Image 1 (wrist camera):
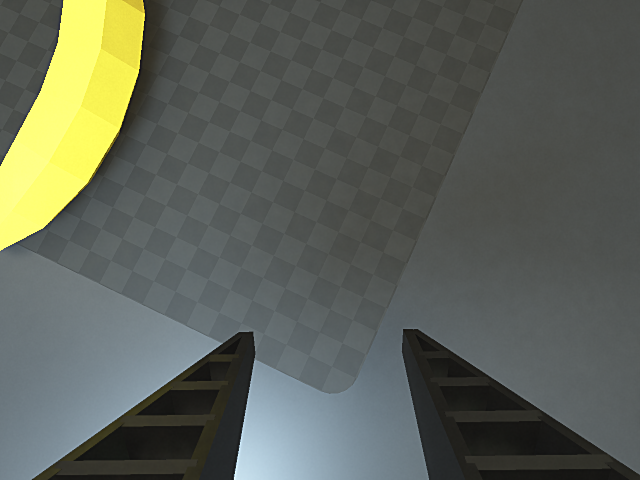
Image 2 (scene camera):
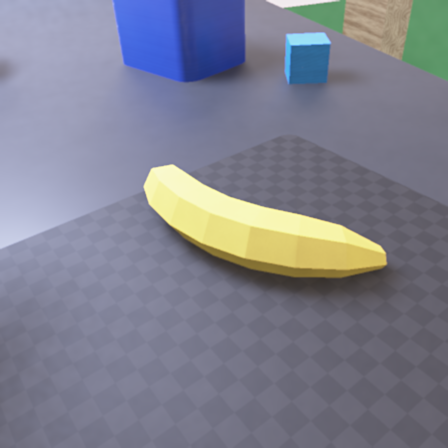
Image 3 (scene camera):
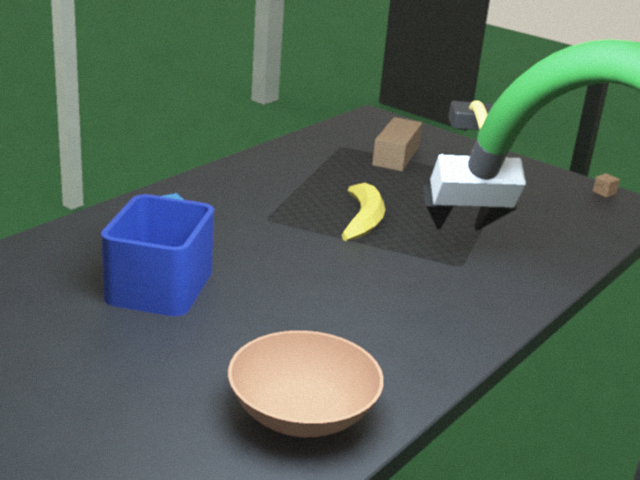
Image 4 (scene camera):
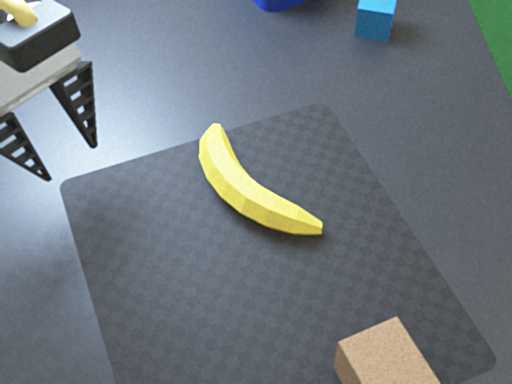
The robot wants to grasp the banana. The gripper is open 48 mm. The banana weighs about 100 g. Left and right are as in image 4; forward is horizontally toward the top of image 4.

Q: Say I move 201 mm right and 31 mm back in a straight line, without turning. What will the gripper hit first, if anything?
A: Nothing
